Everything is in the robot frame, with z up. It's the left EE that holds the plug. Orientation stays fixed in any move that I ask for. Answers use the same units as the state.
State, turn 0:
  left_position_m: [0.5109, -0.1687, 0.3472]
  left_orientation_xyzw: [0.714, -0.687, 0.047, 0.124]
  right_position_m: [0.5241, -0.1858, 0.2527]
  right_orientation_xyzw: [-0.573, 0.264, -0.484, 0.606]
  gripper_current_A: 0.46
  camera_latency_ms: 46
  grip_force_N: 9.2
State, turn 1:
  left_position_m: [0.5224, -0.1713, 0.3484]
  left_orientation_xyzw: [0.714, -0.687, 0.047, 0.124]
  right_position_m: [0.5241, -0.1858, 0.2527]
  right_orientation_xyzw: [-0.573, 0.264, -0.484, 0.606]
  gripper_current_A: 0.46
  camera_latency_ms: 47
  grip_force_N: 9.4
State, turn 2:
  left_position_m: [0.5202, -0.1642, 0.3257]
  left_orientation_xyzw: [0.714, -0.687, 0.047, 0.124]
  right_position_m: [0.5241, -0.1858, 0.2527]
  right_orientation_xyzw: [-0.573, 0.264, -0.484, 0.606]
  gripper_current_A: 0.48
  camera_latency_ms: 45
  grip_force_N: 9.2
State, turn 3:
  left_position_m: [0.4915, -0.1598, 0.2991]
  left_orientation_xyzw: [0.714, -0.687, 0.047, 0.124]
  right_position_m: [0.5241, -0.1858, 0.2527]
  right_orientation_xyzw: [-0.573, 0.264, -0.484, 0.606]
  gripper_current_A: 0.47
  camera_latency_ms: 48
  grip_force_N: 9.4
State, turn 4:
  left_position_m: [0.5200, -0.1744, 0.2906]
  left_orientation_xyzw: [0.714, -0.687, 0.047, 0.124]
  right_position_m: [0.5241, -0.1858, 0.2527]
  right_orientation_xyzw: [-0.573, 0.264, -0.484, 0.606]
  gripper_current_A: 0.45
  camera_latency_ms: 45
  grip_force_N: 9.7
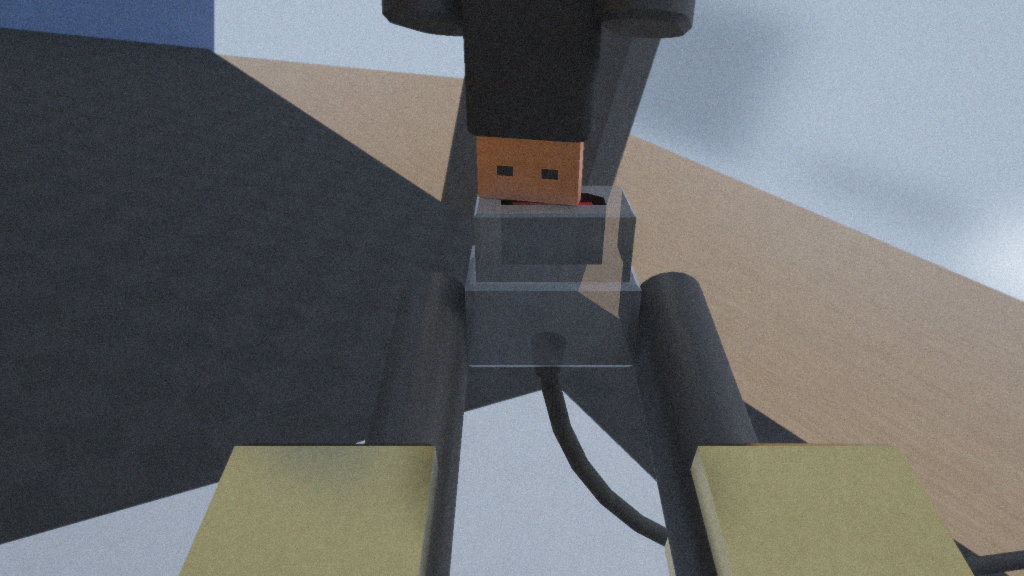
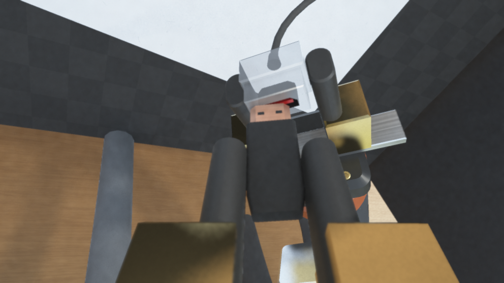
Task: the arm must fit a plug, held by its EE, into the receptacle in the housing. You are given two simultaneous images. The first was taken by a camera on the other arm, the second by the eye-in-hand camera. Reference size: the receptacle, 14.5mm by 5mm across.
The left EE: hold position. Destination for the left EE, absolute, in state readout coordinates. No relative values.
[0.5200, -0.1744, 0.2906]
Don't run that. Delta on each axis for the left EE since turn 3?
[0.0285, -0.0146, -0.0085]
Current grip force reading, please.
9.7 N
